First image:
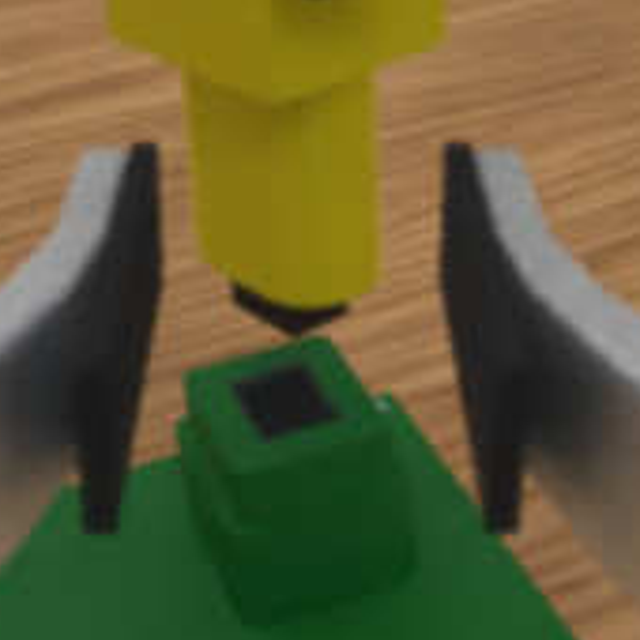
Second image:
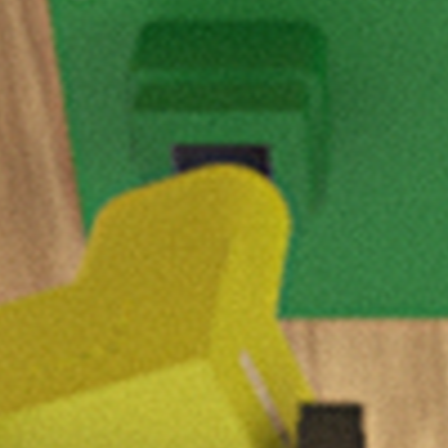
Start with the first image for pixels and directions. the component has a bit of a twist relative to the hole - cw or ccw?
ccw

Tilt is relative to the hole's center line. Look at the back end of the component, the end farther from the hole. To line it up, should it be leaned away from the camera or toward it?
Toward it

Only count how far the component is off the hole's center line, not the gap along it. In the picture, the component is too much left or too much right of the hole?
Too much right

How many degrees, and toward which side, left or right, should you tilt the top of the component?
3 degrees, left

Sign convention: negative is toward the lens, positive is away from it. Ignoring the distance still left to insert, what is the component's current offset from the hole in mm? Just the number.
2.8

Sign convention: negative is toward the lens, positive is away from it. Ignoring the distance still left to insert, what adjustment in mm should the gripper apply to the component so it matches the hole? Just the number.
-2.8
